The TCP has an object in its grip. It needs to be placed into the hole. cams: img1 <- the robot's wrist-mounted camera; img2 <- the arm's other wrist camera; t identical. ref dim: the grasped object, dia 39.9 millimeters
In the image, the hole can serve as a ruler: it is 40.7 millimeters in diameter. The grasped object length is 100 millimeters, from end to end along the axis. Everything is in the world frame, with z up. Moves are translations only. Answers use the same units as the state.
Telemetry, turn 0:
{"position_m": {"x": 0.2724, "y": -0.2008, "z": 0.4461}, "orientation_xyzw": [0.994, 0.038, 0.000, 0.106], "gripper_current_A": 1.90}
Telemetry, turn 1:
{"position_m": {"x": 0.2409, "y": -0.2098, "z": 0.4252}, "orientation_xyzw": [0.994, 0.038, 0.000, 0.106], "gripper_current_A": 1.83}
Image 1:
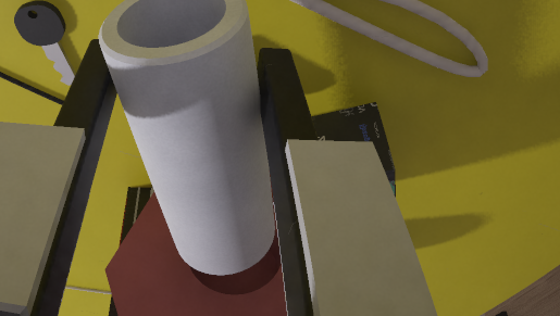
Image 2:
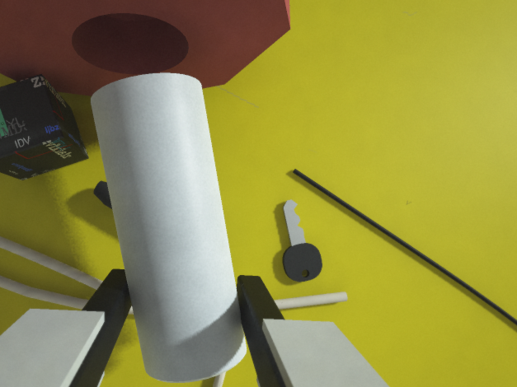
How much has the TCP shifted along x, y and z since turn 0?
{"x": -0.0315, "y": -0.0090, "z": -0.0209}

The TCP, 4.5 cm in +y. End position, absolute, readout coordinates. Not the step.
{"x": 0.2409, "y": -0.1648, "z": 0.4252}
